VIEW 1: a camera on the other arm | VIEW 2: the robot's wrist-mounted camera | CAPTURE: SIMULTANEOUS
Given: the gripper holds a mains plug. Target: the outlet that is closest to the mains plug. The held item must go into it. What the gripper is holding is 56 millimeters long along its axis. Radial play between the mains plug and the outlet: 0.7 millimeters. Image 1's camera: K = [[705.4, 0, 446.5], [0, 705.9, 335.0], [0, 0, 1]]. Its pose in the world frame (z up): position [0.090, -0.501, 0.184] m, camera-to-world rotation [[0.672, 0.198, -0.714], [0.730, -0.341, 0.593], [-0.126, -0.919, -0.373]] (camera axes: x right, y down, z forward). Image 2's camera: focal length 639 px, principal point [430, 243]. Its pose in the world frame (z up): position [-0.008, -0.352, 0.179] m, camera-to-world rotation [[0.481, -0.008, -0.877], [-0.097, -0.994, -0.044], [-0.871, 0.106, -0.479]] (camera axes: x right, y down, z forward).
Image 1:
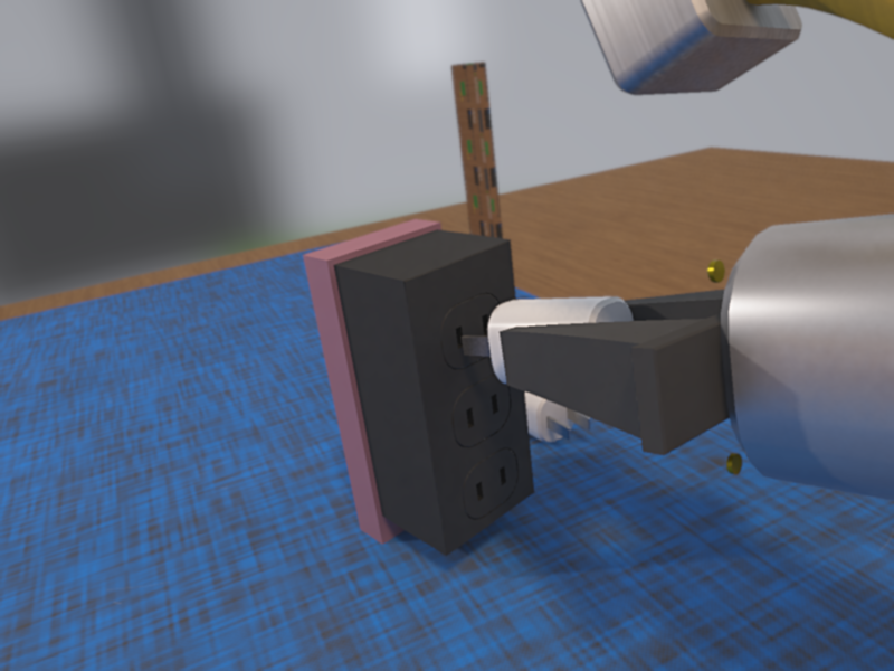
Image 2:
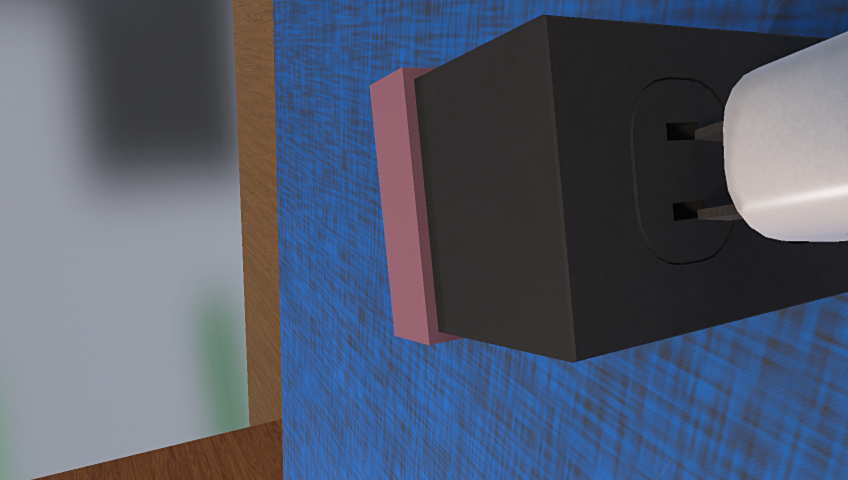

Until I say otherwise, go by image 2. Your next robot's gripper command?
Tilt the mains plug's rear end 5° toward the bottom of the picture and 10° further from the camera, pivoting on its tip. Turn it 7° anticlockwise, as seen from its rear end. Move the mains plug 0.0013 m toward the top of the picture and 0.0027 m nearer to the camera. Then slide it straight in.

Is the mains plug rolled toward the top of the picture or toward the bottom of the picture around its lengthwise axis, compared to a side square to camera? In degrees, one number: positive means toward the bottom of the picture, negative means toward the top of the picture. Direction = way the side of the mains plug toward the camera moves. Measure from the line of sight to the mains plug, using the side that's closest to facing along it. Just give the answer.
-13

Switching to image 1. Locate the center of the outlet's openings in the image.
[473, 331]

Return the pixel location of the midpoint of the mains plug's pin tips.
[476, 341]

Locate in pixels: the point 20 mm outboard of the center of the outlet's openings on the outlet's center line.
[515, 343]

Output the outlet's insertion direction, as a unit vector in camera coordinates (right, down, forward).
[-0.67, -0.20, 0.71]

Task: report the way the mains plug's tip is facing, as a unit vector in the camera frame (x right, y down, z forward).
[-0.70, -0.01, 0.72]

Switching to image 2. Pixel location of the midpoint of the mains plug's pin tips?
[710, 175]

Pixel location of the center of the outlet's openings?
[686, 170]

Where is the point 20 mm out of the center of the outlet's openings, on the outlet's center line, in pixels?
[811, 154]

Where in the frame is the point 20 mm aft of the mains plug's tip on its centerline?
[823, 150]

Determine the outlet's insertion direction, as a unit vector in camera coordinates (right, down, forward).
[-0.48, 0.01, 0.88]

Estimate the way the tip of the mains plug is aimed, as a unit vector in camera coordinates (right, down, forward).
[-0.32, 0.07, 0.95]

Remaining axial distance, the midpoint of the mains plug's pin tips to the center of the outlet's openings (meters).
0.0023 m

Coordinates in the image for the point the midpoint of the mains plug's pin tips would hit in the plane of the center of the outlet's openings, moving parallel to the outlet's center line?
[698, 177]

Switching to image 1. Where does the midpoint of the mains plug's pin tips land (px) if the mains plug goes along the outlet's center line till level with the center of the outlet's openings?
[471, 339]

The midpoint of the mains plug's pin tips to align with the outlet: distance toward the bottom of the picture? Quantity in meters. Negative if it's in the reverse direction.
-0.0030

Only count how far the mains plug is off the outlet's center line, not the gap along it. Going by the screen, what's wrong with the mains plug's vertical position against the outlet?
It's low
